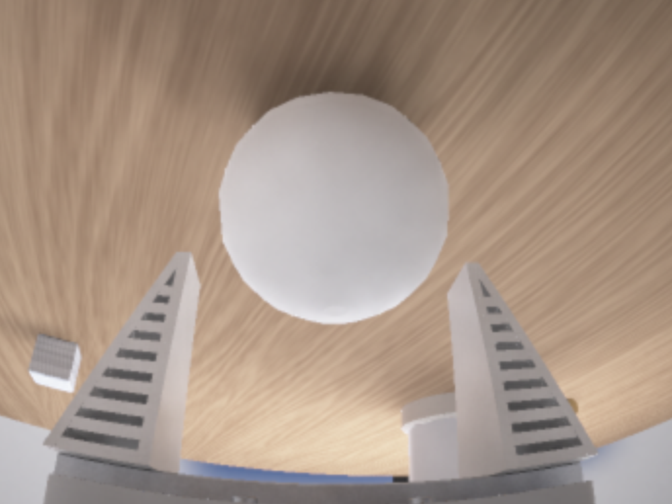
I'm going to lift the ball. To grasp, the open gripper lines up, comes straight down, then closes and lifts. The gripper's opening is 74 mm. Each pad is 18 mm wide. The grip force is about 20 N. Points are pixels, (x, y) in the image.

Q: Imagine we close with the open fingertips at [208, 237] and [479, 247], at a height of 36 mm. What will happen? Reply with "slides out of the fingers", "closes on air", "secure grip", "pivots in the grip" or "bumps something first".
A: secure grip
